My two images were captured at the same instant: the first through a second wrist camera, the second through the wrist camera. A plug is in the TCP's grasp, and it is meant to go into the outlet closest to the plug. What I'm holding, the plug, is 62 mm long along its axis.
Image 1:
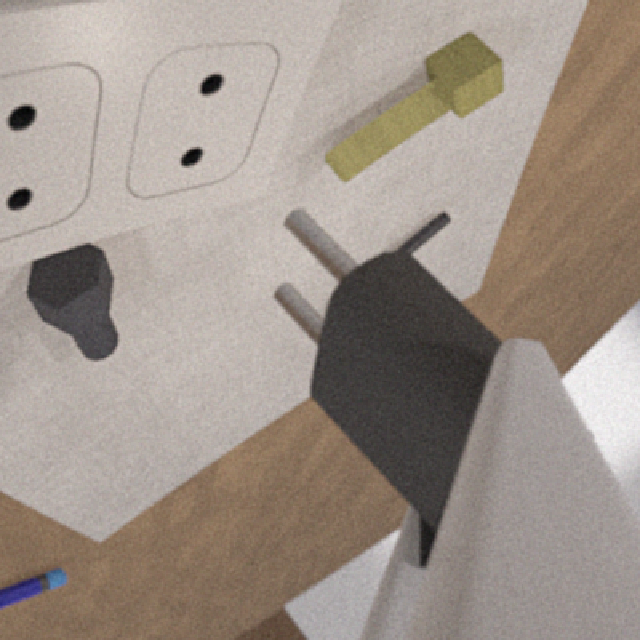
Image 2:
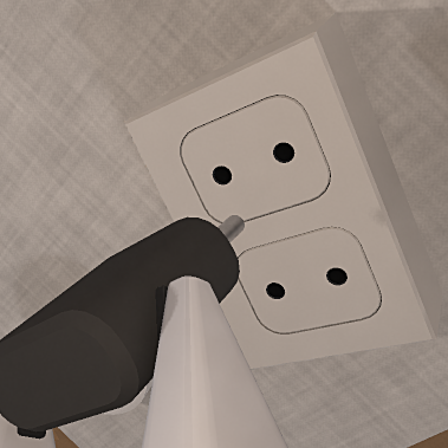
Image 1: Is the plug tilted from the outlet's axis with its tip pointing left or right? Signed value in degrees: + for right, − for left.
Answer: -6
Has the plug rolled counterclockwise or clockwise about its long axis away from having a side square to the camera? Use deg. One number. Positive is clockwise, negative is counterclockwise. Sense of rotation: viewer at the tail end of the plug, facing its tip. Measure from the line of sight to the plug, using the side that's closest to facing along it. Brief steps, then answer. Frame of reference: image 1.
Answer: Across its tip, its midline runs from [276, 259] to [295, 250]
Square to the camera, that would run from [277, 263] to [294, 246]
So it's rolled about 32° clockwise
So: +32
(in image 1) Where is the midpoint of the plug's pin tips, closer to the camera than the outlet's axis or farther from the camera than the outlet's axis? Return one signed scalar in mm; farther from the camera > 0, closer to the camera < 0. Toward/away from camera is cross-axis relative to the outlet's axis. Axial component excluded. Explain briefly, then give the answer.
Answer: Image 1: tip at [285, 254], outlet at [201, 122]
Image 2: tip at [203, 239], outlet at [251, 164]
Let g be the gap along the axis, d the offset away from image 1's camera, and s the offset to the right in image 1
s ≈ -1.8 mm
In image 1 it looks 27.9 mm out along the axis: 0.73 g + 0.68 d + 0.01 s = 27.9
In image 2 it looks 19.9 mm out along the axis: 0.43 g - 0.89 d + 0.15 s = 19.9
Solving: g = 40.9 mm, d = -2.9 mm
So: -2.9
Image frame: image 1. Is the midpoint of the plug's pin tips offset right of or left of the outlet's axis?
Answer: Left
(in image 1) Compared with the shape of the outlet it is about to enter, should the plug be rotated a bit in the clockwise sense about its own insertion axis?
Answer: Yes
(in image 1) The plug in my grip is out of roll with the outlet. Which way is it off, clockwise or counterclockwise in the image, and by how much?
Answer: Counterclockwise, by 9°.
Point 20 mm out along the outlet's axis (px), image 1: [244, 181]
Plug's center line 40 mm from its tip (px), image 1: [439, 415]
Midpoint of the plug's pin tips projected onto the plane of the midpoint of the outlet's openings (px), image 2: [253, 175]
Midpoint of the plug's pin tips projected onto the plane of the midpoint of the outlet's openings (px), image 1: [188, 120]
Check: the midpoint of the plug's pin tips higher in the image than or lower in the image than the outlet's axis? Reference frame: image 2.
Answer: Lower
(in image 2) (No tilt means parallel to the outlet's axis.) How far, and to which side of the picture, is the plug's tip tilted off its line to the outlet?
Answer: 5° to the right
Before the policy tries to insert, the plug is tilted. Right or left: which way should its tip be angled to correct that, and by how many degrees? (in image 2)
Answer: Left, 5 degrees
